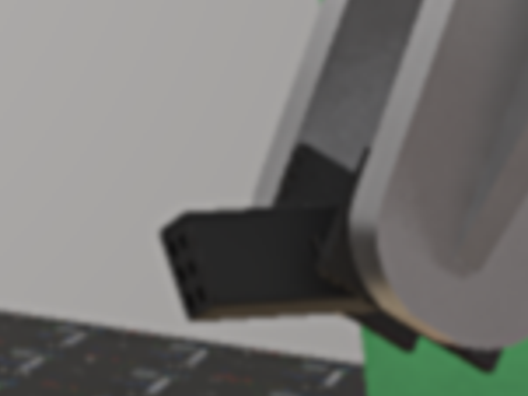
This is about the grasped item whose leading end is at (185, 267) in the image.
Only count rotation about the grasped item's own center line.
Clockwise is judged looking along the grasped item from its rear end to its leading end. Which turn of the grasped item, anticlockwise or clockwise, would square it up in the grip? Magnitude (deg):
21° anticlockwise
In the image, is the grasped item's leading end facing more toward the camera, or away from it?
Toward
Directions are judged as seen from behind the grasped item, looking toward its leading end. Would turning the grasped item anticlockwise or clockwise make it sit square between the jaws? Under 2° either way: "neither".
Anticlockwise
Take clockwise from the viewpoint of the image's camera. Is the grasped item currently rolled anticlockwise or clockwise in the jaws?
Anticlockwise
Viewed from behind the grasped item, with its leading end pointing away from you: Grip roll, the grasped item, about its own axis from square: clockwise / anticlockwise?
Clockwise
